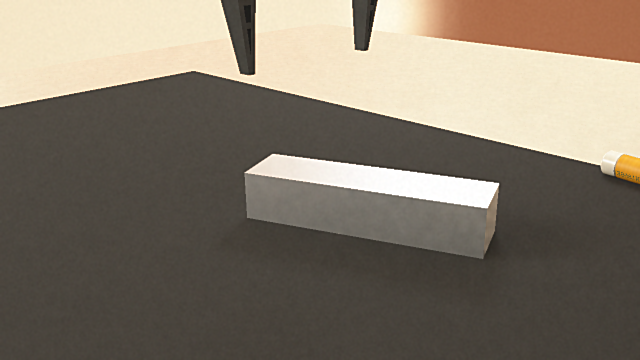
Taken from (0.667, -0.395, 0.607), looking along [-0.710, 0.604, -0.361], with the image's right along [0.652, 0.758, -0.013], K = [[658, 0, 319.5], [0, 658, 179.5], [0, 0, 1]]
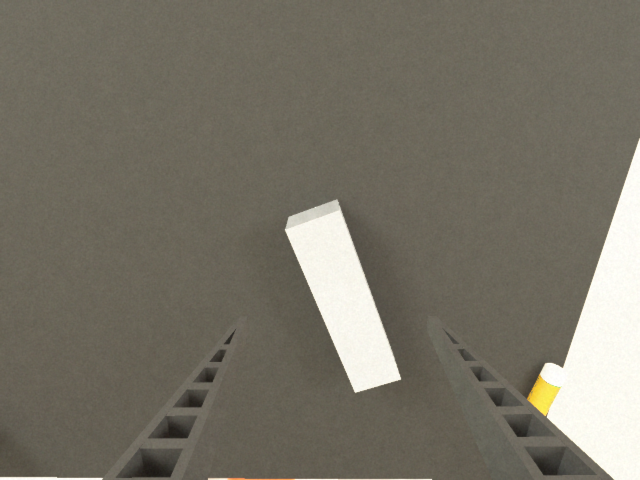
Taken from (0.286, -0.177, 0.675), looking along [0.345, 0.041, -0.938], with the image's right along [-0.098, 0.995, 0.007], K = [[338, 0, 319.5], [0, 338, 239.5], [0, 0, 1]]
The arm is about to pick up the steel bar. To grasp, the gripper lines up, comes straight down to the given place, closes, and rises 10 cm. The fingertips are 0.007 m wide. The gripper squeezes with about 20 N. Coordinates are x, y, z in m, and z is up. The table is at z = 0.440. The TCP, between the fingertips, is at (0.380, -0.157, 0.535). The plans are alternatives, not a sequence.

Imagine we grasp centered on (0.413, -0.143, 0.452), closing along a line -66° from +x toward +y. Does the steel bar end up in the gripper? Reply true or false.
true

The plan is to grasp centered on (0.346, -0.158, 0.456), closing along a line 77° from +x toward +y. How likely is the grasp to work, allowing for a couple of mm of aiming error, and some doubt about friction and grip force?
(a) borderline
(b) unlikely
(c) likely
b

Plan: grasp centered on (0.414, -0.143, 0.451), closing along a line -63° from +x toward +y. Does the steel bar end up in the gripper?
Yes.

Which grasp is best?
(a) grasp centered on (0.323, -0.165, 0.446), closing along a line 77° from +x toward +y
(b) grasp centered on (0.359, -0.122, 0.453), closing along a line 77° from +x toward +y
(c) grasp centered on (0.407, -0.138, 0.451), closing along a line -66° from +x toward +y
(c)

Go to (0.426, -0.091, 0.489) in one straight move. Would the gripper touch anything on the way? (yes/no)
no

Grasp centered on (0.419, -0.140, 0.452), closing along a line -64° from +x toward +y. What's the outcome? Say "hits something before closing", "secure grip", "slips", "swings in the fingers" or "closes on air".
secure grip
